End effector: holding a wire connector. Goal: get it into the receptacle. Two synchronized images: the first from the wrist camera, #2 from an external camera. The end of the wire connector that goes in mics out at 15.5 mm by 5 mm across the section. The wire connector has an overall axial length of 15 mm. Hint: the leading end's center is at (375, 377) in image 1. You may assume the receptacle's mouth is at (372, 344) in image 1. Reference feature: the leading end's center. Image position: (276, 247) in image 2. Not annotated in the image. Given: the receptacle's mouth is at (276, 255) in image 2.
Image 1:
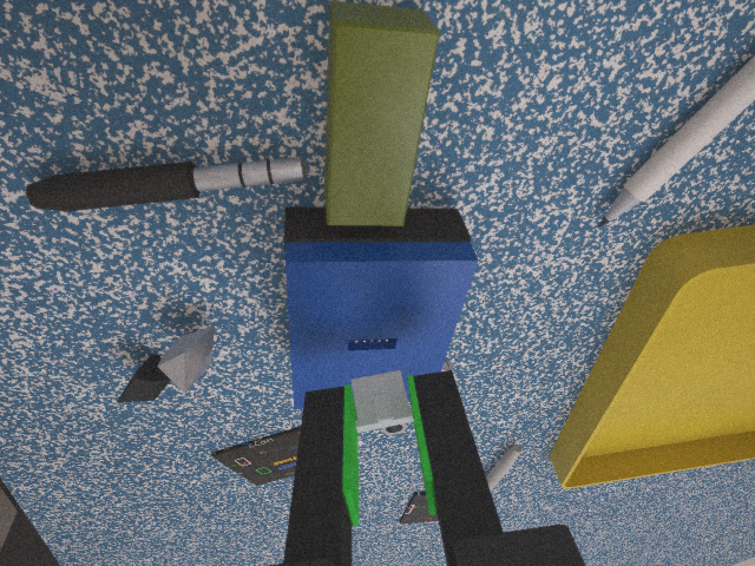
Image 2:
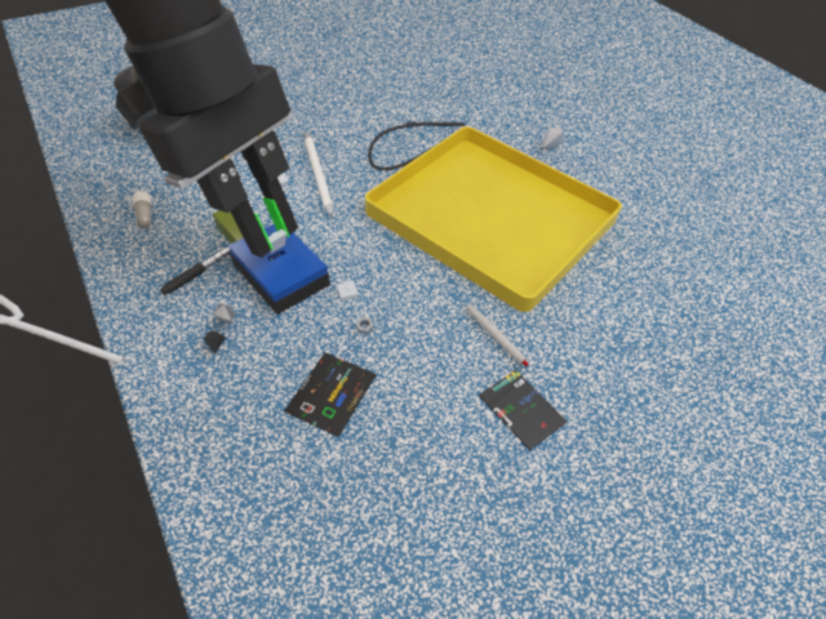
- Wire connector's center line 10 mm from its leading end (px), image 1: (382, 408)
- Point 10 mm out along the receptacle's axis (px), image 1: (376, 370)
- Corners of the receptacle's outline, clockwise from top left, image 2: (267, 257), (283, 249), (286, 253), (270, 261)
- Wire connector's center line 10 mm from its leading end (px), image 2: (276, 239)
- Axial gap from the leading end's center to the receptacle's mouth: 11.3 mm
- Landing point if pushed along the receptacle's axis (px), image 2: (278, 256)
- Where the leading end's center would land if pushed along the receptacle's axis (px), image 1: (371, 348)

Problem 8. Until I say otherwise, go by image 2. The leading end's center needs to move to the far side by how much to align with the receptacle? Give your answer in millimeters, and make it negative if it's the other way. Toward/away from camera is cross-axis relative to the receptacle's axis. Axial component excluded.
2.0

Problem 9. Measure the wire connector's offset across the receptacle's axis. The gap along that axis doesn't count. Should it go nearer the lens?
No

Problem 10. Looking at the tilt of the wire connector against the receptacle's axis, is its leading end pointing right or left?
Left

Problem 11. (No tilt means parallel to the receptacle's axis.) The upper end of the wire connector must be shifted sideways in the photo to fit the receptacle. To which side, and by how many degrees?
Left, 8.4°

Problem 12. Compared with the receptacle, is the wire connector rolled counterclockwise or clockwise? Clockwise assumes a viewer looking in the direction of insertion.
Counterclockwise

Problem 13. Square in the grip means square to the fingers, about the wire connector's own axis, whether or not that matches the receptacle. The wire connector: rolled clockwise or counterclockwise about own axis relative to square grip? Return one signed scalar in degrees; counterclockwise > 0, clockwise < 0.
-5.2

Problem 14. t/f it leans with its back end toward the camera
true

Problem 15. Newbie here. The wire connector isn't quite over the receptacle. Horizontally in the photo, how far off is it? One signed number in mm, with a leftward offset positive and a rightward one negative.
-0.8 mm

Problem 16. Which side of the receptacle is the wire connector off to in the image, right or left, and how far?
Right, 0.8 mm
